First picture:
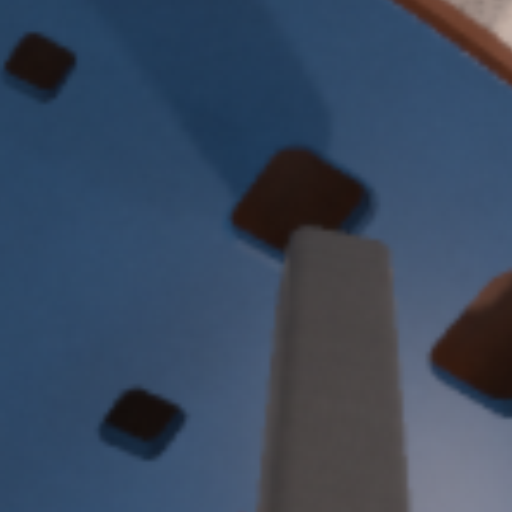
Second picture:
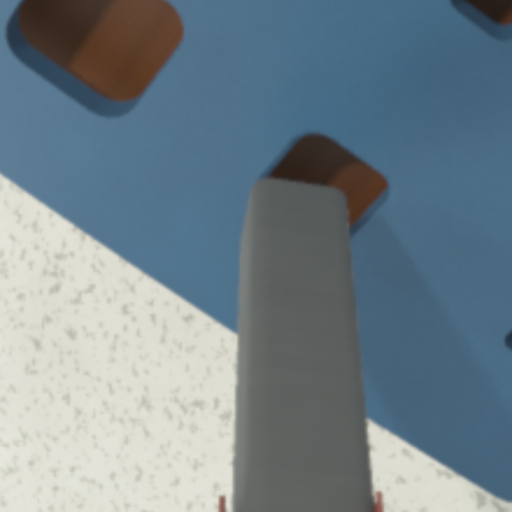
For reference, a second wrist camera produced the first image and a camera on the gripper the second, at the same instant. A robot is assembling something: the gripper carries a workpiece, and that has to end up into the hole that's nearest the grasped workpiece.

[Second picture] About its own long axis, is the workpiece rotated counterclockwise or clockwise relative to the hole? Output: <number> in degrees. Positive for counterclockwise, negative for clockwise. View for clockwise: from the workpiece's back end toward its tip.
+25
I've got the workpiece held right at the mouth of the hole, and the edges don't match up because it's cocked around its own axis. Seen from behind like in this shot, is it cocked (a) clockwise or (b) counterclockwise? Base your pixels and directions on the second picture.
b
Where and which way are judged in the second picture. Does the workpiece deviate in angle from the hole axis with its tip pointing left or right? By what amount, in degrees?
Left, 10 deg
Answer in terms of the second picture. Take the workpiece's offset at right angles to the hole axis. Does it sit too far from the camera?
No.
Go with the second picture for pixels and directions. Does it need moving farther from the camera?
Yes.
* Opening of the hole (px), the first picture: (301, 214)
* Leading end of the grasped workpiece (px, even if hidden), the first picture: (333, 275)
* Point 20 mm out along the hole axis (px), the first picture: (322, 272)
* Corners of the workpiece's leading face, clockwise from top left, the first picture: (297, 226), (389, 244), (367, 322), (279, 305)
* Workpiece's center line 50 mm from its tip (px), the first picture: (330, 481)
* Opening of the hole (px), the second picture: (323, 194)
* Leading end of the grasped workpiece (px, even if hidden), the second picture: (292, 220)
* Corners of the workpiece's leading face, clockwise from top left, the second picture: (257, 177), (344, 190), (327, 261), (242, 249)
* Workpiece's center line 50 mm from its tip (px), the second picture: (299, 446)
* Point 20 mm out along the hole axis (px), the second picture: (304, 264)
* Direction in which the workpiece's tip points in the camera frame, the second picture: [-0.02, -0.41, 0.91]
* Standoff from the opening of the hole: 14 mm
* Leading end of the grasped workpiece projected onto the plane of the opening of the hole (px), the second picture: (306, 174)
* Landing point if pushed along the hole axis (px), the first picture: (317, 234)
